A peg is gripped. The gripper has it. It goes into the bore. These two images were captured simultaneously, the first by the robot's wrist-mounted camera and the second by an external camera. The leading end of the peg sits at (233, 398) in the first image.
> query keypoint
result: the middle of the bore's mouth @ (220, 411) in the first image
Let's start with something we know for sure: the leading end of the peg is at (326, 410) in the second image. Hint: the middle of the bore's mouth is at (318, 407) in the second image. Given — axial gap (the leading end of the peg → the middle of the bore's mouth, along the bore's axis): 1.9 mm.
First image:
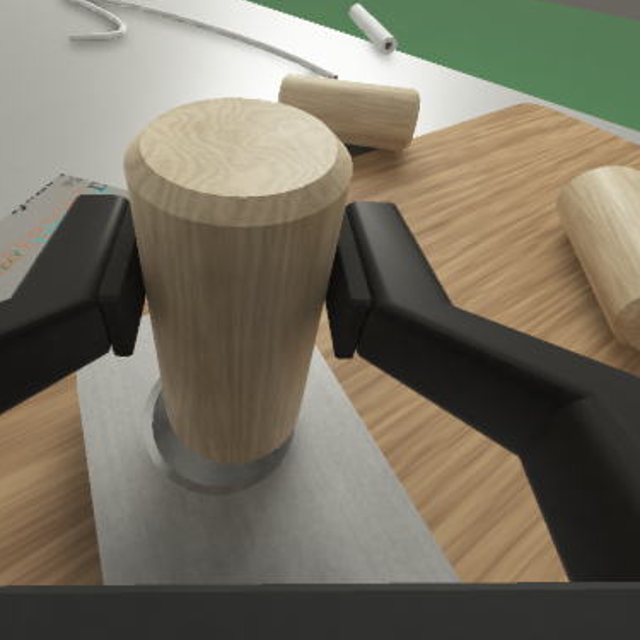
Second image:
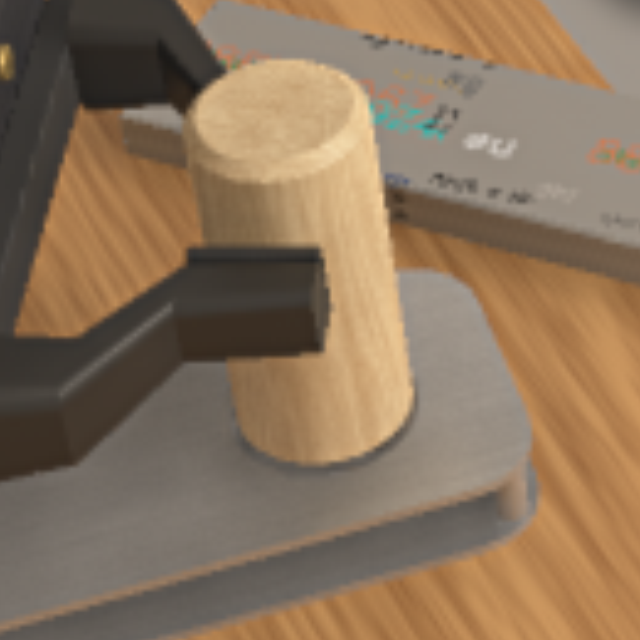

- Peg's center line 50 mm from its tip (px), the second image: (281, 149)
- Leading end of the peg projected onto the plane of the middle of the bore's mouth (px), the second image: (327, 420)
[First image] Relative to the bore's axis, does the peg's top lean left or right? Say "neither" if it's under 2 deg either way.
neither
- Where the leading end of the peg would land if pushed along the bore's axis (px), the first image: (233, 403)
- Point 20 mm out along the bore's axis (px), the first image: (219, 352)
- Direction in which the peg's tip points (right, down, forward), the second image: [0.06, 0.76, 0.65]
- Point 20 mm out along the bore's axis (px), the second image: (301, 307)
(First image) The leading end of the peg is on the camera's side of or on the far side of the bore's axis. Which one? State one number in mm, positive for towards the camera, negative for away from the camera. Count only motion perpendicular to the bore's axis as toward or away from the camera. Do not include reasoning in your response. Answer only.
-1.6
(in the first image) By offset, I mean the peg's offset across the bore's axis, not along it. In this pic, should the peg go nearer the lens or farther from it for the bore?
Nearer
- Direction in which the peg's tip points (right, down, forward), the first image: [-0.04, 0.76, 0.65]
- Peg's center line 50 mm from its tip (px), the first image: (238, 190)
